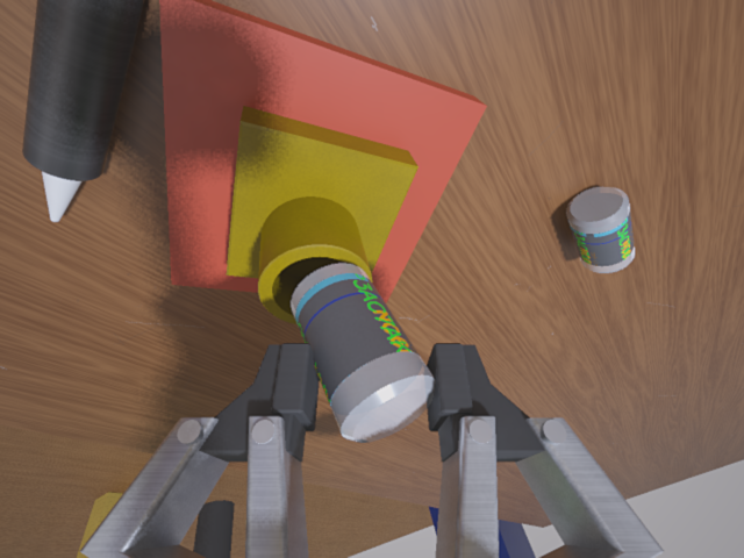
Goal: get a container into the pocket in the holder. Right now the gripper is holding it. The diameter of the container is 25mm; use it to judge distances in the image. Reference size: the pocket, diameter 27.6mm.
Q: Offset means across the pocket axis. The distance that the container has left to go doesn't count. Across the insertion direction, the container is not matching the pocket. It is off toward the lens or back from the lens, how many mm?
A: Toward the lens, 1.7 mm.

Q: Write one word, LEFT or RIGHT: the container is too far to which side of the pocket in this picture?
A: RIGHT

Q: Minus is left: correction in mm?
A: -3.6 mm

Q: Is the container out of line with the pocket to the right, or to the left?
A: right

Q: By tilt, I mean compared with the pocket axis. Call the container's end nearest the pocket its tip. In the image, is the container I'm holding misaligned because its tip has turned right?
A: No

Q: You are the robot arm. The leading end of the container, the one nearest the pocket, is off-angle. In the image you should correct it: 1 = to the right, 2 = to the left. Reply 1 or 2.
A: 1

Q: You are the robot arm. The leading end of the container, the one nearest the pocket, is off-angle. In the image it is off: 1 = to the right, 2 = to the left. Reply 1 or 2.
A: 2
